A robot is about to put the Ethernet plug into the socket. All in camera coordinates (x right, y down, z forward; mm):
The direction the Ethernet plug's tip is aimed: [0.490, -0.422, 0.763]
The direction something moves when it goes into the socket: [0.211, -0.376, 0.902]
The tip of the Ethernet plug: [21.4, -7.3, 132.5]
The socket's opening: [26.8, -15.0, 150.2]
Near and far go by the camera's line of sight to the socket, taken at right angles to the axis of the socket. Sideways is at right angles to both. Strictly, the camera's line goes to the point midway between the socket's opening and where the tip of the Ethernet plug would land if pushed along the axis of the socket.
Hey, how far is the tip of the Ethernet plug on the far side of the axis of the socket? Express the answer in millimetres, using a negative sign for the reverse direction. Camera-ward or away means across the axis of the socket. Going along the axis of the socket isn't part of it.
+0.3

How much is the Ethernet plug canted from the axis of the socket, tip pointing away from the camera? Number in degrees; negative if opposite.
-8

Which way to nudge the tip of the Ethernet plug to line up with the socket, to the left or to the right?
Right

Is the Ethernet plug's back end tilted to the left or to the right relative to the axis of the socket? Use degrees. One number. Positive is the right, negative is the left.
-16
